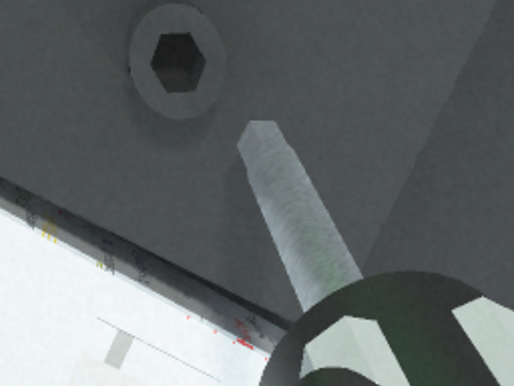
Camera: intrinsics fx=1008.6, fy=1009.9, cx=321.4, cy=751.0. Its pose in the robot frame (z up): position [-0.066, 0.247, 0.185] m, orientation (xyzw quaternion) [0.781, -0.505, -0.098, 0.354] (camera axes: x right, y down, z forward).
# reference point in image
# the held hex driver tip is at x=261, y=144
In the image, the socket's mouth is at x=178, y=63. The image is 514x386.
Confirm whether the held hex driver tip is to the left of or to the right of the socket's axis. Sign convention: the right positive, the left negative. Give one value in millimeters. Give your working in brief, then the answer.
Tip at x=261, y=144, socket at x=178, y=63
Gap along the axis ≈ 0.4 mm
Pushed straight in, it lands at x=260, y=144
Its miss has a component of 77.7 px to the right
Scale that way ≈ 7.65 px/mm
Offset = 77.7 / 7.65 = 10.2 mm
=> +10.2

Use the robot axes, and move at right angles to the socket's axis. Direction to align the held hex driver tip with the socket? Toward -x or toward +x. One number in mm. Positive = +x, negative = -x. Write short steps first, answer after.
Move to the right ≈ -10.2 mm, along [0.48, -0.88, 0.00]
Move toward the bottom of the picture ≈ -9.3 mm, along [-0.88, -0.48, 0.00]
x: -10.2 × 0.48 + -9.3 × -0.88 = 3.3 mm
=> +3.3

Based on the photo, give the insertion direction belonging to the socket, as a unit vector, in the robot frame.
[0.00, 0.00, -1.00]

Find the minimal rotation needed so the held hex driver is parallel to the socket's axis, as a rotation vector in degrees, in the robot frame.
[-2, 5, 0]

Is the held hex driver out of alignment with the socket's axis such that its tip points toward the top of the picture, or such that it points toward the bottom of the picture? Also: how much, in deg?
Up, 5°

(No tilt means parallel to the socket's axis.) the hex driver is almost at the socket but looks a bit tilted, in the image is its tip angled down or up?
its tip is angled up.

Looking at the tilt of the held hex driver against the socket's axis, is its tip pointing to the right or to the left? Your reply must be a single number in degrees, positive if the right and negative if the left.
+1

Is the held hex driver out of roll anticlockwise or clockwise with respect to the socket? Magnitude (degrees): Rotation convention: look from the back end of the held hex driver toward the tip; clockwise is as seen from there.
Clockwise, 5°

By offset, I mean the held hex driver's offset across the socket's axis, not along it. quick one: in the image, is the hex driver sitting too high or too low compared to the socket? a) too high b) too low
b

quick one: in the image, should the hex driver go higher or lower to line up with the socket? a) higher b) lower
a

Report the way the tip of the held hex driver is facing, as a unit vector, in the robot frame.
[0.08, 0.03, -1.00]

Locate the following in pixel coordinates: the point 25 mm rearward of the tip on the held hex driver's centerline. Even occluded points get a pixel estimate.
x=293, y=211

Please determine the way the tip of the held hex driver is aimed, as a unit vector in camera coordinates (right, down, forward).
[-0.19, -0.71, 0.67]

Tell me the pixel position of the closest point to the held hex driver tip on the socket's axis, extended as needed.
x=178, y=63
